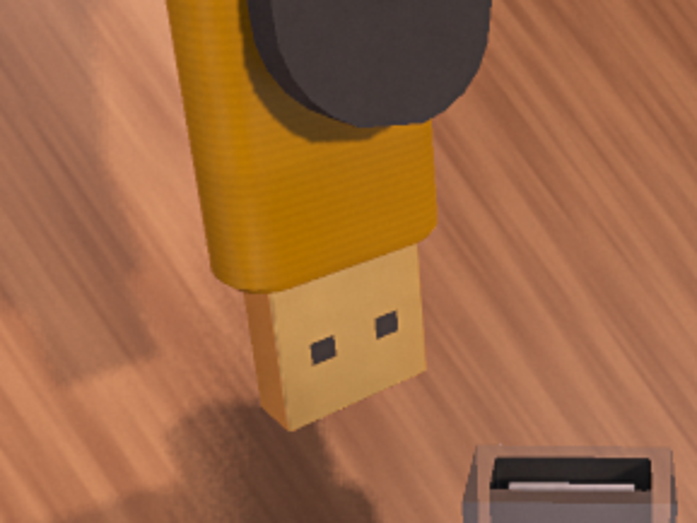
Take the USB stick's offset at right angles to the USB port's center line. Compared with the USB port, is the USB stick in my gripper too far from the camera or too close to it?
It's too far from the camera.
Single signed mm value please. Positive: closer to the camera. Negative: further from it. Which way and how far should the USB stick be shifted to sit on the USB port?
3.9
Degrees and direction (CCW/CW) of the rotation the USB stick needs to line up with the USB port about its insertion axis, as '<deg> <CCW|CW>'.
44 CW
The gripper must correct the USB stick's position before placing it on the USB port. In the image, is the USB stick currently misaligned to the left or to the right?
To the left
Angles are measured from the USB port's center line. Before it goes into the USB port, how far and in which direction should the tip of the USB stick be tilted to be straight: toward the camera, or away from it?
8° toward the camera
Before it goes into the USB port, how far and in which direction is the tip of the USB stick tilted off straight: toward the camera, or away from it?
8° away from the camera
